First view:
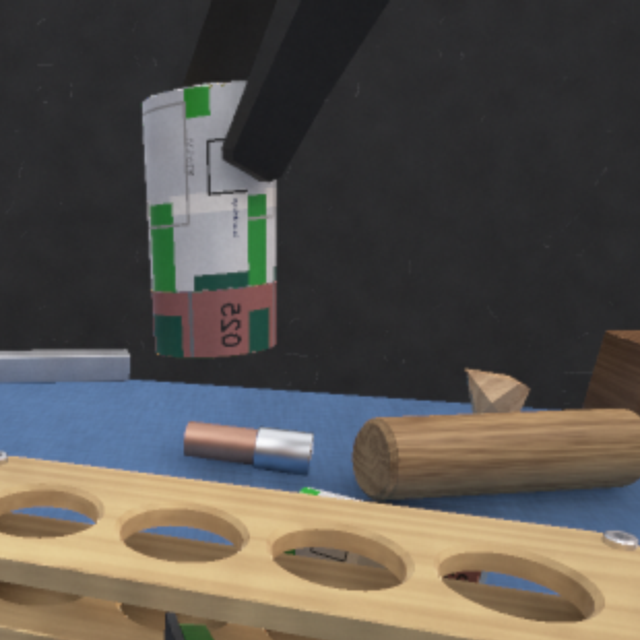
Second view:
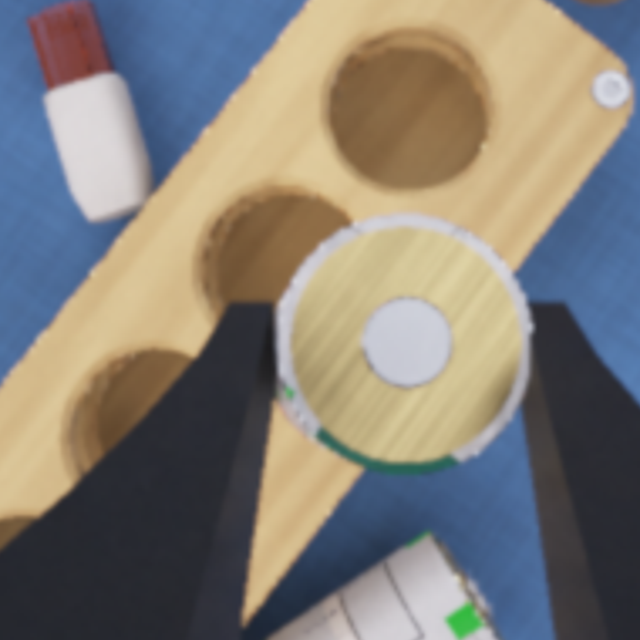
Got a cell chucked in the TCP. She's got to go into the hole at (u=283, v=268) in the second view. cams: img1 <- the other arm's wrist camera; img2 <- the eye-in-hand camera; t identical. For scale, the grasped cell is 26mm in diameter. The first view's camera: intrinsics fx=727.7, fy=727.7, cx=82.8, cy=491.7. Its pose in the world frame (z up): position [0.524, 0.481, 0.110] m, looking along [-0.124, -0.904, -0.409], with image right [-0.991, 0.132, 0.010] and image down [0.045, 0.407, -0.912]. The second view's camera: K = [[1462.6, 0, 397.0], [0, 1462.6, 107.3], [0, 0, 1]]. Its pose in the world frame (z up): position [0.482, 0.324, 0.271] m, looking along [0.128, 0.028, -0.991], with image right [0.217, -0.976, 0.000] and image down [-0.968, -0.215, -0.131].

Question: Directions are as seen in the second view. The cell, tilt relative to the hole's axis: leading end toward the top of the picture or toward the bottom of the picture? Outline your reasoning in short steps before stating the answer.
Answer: Leading end at [362, 355]
50 mm back along its center line: [406, 342]
If it were straight, that would be at [350, 373]
The difference has a component of 31.5 px toward the top of the picture
At about 10.15 px/mm, that's 31.5 / 10.15 = 3.1 mm
Its tail end leans asin(3.1 / 50) = 4° that way, so its leading end points toward the bottom of the picture
=> Down
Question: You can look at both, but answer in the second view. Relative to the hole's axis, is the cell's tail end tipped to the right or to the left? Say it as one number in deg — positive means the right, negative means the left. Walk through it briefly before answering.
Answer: Leading end at [362, 355]
50 mm back along its center line: [406, 342]
If it were straight, that would be at [350, 373]
The difference has a component of 55.9 px to the right
At about 10.01 px/mm, that's 55.9 / 10.01 = 5.6 mm
Its tail end leans asin(5.6 / 50) = 6° that way, so its leading end points to the left
=> 6
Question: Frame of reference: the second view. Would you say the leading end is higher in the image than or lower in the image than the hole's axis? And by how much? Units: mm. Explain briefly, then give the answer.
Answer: Leading end at [362, 355], hole at [283, 268]
Gap along the axis ≈ 36.2 mm
Pushed straight in, it lands at [368, 347]
Its miss has a component of 78.6 px toward the bottom of the picture
Scale that way ≈ 6.36 px/mm
Offset = 78.6 / 6.36 = 12.4 mm
=> 12.4 mm lower
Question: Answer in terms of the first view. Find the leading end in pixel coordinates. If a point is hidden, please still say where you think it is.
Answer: [214, 348]
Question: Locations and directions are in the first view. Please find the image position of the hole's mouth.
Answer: [181, 529]
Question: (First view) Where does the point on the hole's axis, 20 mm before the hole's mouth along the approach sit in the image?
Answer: [187, 444]
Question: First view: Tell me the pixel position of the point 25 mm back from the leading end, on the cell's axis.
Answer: [211, 228]
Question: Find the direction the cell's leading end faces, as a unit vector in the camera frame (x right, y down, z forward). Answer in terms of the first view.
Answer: [0.09, 0.94, 0.33]
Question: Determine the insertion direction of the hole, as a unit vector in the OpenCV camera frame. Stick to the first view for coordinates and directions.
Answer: [-0.01, 0.91, 0.41]
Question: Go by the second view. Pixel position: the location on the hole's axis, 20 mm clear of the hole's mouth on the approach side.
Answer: [273, 265]
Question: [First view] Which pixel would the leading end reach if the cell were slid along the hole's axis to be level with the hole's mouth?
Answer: [201, 497]
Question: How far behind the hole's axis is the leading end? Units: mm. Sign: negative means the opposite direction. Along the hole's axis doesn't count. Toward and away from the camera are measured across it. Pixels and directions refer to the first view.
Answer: 17.8
